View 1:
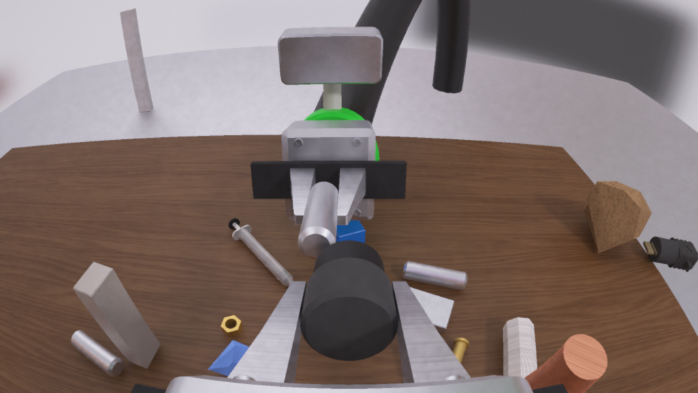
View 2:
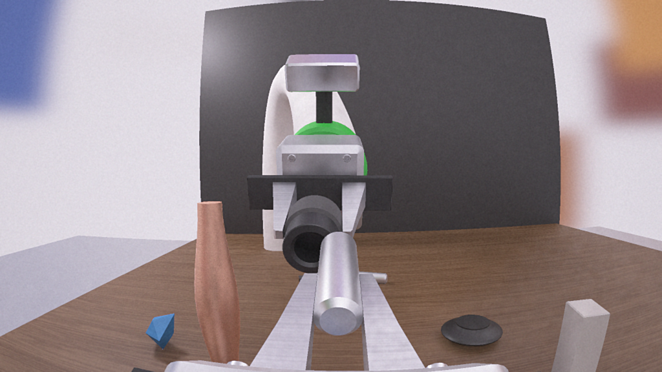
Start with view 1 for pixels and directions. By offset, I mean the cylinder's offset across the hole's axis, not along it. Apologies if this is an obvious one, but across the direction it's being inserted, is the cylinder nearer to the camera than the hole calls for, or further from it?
nearer
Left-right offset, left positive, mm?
13 mm
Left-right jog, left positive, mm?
-13 mm
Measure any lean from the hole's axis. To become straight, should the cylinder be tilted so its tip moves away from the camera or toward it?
It should be tilted so its tip moves toward the camera.
